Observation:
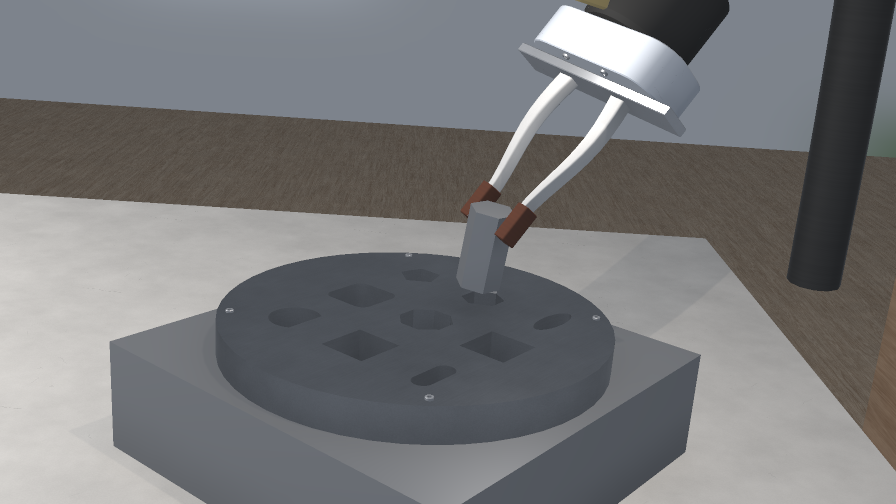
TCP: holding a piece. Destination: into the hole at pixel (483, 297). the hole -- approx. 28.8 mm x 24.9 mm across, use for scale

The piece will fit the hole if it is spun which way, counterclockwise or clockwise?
counterclockwise
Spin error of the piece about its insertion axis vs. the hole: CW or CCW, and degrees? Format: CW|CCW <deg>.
CW 8.4
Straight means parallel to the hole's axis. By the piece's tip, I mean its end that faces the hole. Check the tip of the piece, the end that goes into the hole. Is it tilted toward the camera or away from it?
Away from it
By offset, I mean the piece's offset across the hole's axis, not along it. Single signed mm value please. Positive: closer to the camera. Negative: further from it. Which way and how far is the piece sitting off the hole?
26.8
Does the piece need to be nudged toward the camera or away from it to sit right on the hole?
Away from it
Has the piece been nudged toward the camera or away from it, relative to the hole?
Toward it
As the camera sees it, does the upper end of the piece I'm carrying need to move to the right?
No
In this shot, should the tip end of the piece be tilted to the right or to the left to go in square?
It should be tilted to the right.
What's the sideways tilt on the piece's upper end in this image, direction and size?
Right, 6.5°
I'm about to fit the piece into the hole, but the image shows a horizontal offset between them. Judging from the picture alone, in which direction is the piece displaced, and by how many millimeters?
Left, 4.3 mm.
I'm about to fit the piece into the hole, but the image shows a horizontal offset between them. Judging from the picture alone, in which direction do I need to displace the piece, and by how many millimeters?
Right, 4.3 mm.
